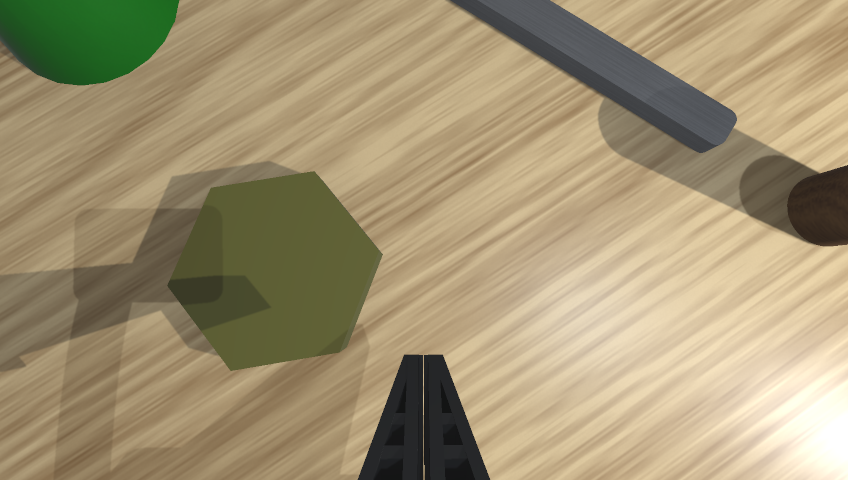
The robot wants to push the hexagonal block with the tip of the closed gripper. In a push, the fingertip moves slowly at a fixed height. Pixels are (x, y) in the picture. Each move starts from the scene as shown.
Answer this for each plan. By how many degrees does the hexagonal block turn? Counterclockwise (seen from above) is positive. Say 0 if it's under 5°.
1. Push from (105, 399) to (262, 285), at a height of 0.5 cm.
0
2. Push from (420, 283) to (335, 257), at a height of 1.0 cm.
10
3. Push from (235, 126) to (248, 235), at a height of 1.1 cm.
7
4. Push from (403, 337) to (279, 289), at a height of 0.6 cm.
-14
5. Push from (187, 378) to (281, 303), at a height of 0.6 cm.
17
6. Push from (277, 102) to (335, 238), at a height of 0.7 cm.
-33
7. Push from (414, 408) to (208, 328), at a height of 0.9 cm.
-24
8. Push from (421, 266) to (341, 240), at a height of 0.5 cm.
13
